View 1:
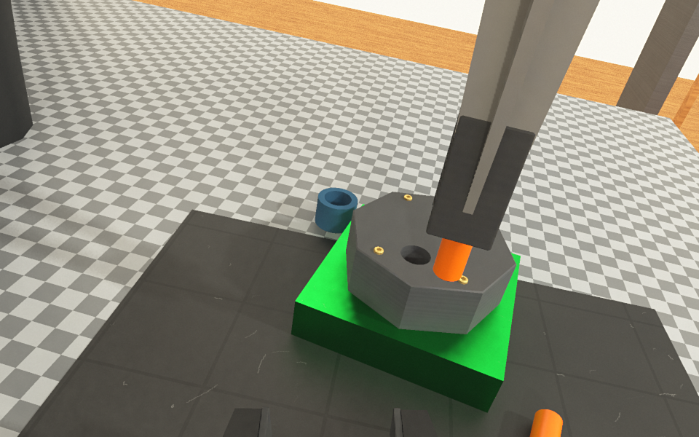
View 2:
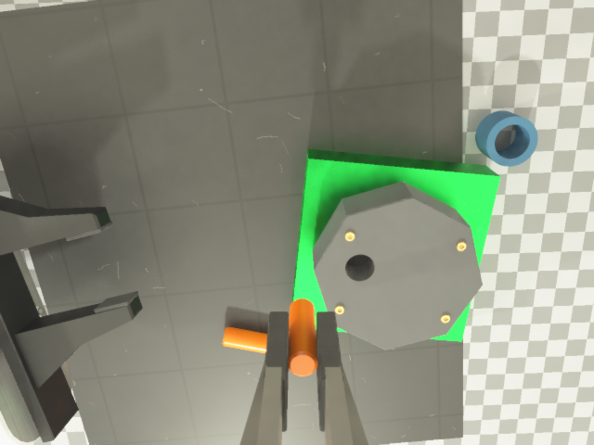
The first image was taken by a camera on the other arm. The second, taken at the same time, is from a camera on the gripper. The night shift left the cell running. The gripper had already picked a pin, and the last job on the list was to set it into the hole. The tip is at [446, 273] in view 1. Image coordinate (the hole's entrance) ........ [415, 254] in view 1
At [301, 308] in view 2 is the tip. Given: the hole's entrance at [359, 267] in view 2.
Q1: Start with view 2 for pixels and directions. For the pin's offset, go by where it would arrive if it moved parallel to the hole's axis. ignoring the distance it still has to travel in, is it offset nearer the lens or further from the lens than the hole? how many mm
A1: further from the lens, 8.3 mm
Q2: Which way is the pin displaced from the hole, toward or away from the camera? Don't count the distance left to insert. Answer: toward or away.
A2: away
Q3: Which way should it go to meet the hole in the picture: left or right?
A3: Right
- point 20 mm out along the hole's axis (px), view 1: [427, 215]
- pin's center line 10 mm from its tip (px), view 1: [454, 251]
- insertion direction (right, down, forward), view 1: [-0.15, 0.81, 0.56]
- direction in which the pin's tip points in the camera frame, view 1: [-0.14, 0.81, 0.56]
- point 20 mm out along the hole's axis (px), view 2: [365, 289]
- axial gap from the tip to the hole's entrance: 0.0142 m
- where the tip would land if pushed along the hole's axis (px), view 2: [301, 292]
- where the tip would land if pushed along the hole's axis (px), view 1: [436, 302]
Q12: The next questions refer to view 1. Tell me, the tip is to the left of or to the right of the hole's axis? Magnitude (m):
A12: right, 0.0132 m
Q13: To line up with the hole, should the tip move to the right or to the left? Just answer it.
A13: left
